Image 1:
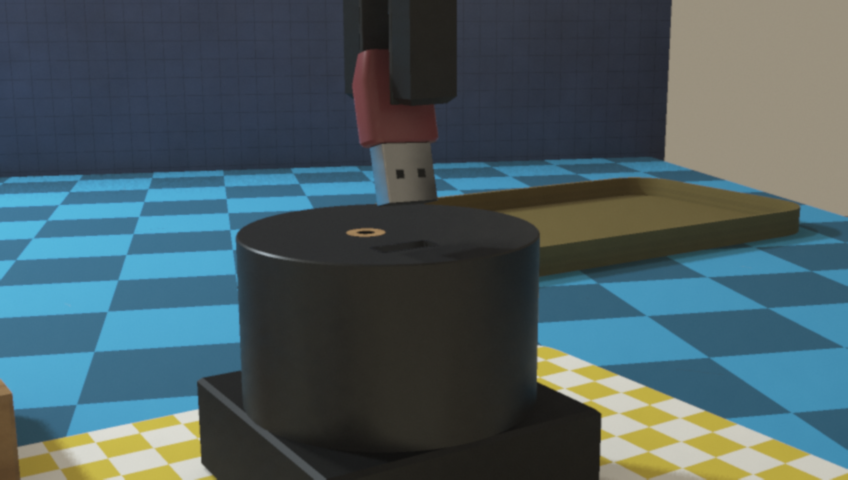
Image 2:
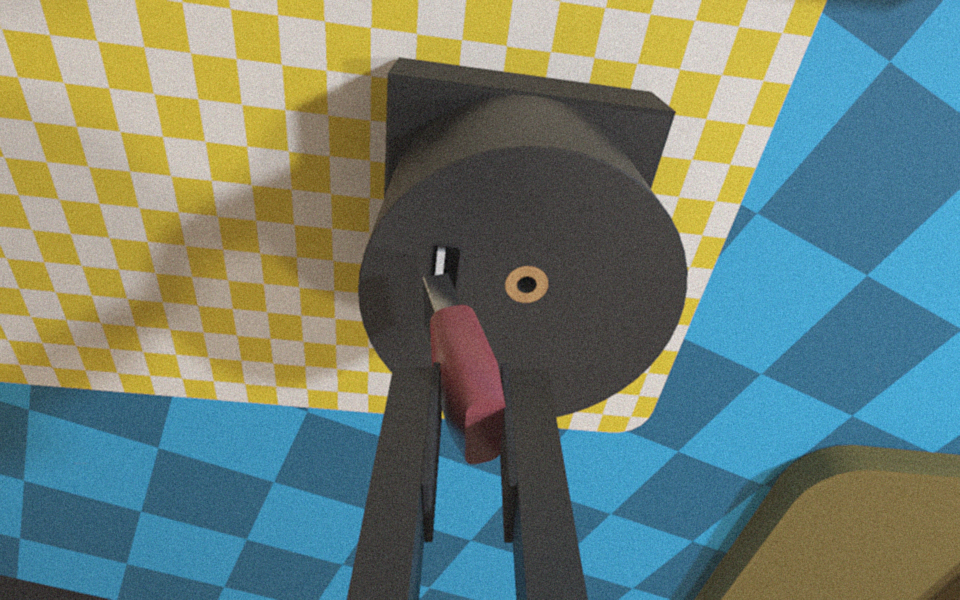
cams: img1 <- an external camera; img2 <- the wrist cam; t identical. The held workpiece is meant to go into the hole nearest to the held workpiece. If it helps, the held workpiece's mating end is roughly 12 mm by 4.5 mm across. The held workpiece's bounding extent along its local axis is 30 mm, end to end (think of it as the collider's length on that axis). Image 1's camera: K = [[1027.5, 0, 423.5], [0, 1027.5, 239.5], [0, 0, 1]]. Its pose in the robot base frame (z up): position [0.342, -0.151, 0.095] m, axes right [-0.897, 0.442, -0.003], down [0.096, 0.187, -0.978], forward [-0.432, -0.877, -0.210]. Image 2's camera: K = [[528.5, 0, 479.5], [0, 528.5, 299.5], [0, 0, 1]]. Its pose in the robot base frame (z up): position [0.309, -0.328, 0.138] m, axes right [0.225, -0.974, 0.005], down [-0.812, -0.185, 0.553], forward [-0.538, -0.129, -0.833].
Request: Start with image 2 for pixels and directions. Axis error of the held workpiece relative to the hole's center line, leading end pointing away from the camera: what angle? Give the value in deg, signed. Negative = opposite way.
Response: -1
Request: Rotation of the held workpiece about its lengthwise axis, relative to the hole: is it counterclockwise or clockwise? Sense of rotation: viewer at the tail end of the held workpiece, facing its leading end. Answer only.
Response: counterclockwise
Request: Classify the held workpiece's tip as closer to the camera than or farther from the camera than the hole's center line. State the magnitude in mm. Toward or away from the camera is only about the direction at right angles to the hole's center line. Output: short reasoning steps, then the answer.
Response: Image 2: leading end at [435, 301], hole at [443, 275]
Image 1: leading end at [408, 203], hole at [404, 246]
Let g be the gap along the axis, d the offset away from image 2's camera, and s the offset to the right in image 2
s ≈ -0.9 mm
In image 2 it looks 4.8 mm out along the axis: 0.52 g + 0.86 d + 0.01 s = 4.8
In image 1 it looks 8.4 mm out along the axis: 0.98 g + 0.11 d + 0.19 s = 8.4
Solving: g = 8.7 mm, d = 0.3 mm
So: 0.3 mm farther
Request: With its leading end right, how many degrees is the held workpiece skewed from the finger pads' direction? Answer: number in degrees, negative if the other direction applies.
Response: -16
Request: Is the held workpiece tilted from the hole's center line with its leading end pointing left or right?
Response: left
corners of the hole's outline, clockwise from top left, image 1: [370, 247], [424, 240], [438, 245], [383, 252]
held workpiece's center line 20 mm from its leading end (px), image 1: [395, 104]
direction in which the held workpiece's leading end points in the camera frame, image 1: [0.13, 0.99, -0.04]
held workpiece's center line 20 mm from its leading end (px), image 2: [464, 380]
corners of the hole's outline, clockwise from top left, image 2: [432, 245], [460, 248], [453, 304], [427, 301]
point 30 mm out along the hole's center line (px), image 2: [432, 382]
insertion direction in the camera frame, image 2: [-0.01, -0.55, 0.83]
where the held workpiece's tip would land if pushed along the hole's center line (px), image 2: [438, 276]
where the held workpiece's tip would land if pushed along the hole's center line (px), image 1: [408, 247]
